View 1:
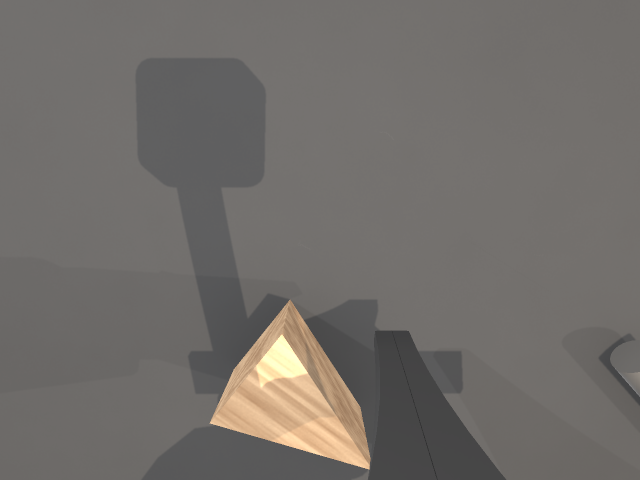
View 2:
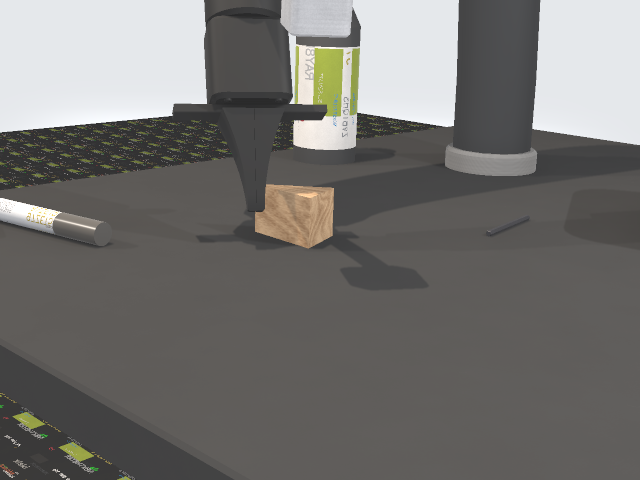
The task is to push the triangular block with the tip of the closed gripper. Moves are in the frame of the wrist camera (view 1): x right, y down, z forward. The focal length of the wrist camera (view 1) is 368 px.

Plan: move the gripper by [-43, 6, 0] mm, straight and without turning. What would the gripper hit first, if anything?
The triangular block

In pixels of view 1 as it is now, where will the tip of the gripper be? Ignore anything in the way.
[263, 352]

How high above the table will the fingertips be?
26 mm

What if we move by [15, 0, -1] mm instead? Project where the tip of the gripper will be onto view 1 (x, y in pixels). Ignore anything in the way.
[437, 333]
